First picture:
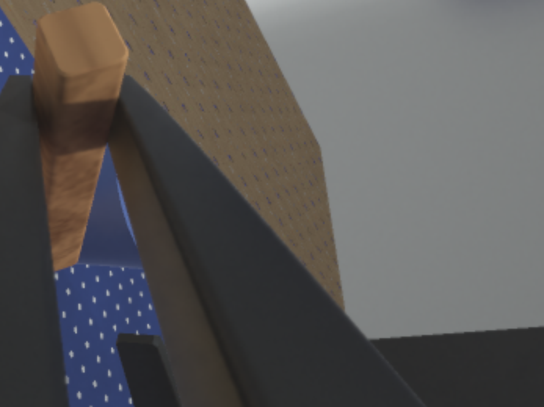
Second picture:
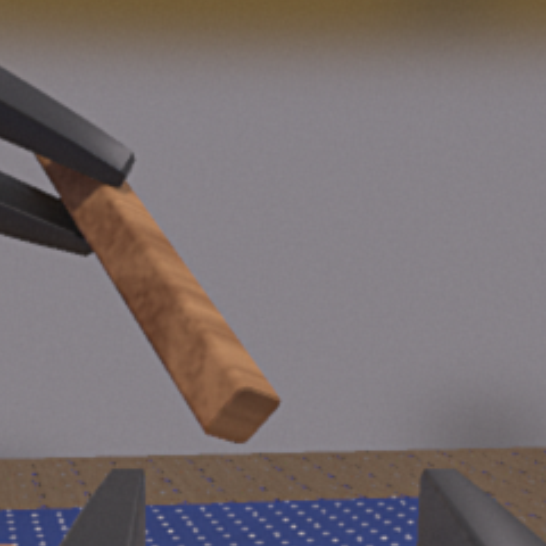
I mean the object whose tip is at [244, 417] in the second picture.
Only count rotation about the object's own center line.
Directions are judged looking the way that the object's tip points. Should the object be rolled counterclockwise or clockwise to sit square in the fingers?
clockwise
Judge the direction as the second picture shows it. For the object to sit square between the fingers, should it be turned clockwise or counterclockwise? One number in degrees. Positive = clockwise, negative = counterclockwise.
-18
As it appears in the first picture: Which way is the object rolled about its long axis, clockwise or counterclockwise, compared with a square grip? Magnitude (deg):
counterclockwise, 18 degrees
